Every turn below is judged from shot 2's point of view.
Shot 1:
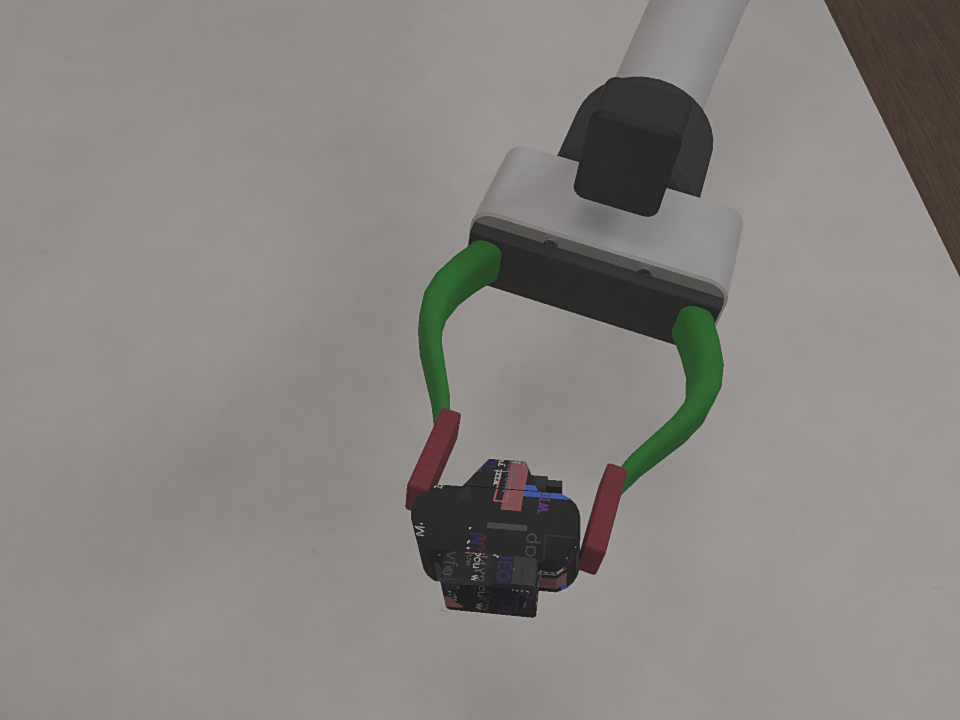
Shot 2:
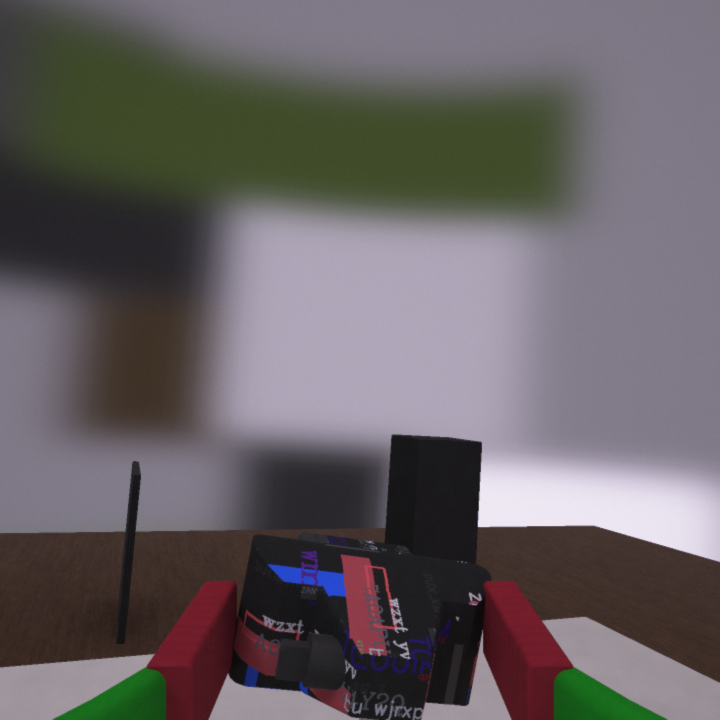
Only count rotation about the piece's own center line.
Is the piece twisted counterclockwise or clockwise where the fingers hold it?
clockwise
